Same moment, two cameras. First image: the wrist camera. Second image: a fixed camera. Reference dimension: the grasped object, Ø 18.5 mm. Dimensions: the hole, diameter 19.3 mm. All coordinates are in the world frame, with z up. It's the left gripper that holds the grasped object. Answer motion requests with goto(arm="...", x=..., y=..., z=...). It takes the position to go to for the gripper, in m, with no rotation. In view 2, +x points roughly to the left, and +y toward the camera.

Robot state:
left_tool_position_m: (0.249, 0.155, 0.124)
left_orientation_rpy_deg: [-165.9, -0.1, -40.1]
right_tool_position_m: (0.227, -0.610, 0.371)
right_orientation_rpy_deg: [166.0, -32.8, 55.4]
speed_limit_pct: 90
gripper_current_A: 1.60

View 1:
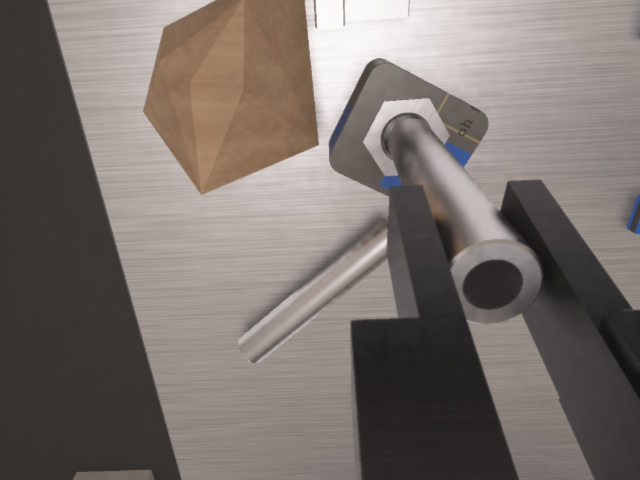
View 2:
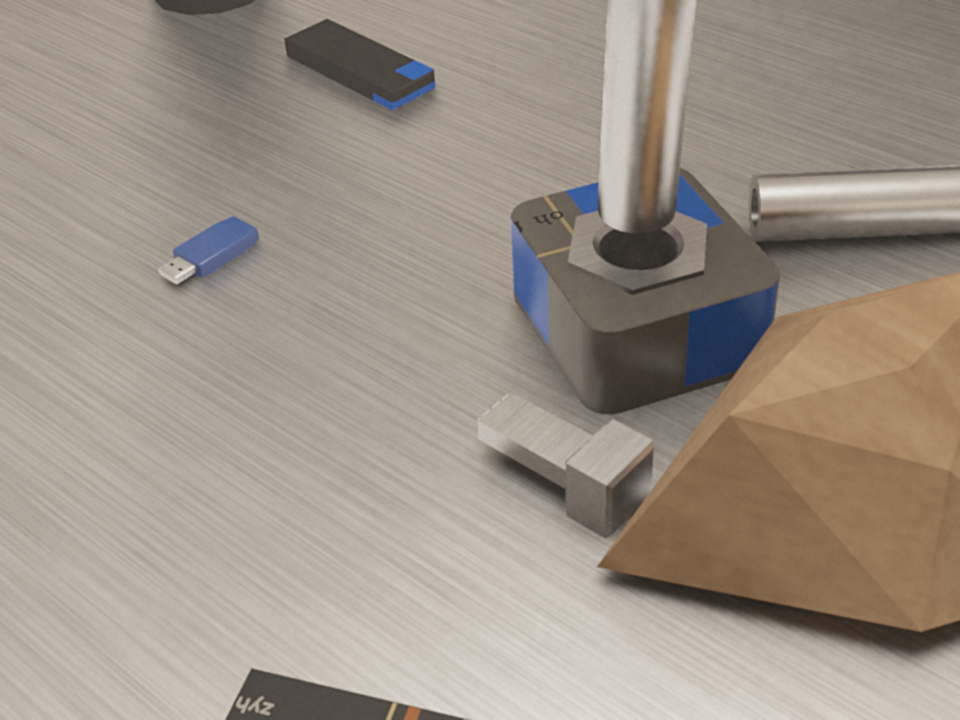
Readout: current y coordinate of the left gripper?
0.155 m
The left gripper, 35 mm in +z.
goto(arm="left", x=0.249, y=0.155, z=0.159)
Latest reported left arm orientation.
[-165.9, -0.1, -40.1]
